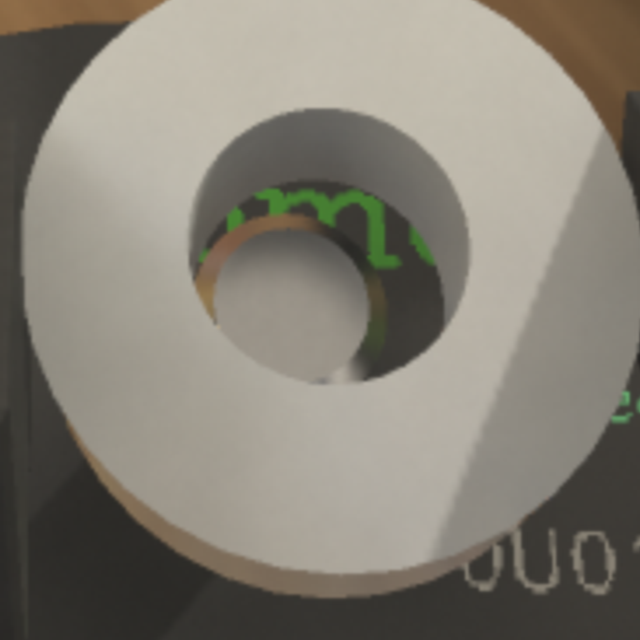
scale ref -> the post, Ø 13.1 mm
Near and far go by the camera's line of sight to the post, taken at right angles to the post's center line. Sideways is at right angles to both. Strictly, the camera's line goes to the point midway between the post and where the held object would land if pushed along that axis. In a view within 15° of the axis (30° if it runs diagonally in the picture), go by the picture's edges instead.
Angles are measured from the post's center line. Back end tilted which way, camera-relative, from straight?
Toward the camera.

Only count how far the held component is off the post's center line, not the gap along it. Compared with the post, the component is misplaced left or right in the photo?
Right

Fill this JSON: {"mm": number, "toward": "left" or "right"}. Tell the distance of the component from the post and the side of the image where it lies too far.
{"mm": 1, "toward": "right"}

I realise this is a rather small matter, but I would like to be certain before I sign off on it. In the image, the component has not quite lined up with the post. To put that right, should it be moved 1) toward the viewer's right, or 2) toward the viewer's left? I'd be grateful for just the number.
2

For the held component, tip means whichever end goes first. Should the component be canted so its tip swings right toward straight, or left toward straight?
Left

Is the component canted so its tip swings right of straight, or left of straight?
Right
